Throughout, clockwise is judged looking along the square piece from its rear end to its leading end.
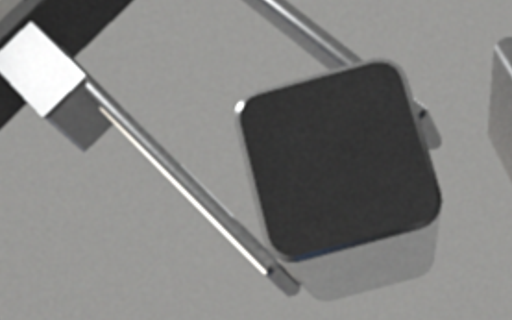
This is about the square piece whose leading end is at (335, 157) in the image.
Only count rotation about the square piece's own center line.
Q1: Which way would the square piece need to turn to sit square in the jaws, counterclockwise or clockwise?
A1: Clockwise
